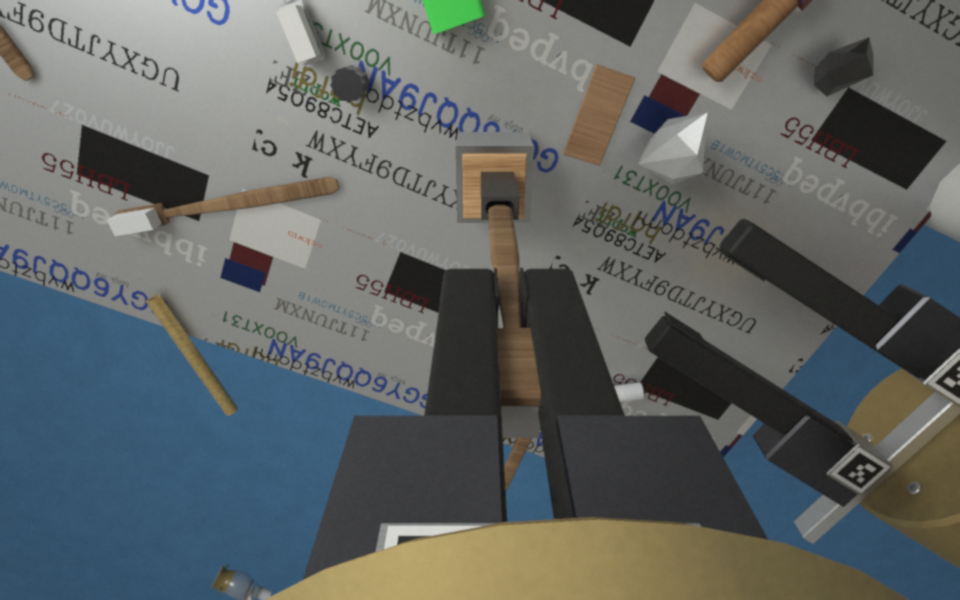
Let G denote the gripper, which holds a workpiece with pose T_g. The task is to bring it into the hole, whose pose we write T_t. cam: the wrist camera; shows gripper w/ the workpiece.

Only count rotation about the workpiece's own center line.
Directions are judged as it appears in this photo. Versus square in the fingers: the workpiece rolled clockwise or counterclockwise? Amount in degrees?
0°
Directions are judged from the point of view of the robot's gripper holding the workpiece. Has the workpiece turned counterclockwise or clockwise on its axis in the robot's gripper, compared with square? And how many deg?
0°
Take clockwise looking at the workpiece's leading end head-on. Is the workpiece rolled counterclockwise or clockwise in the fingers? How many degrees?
0°
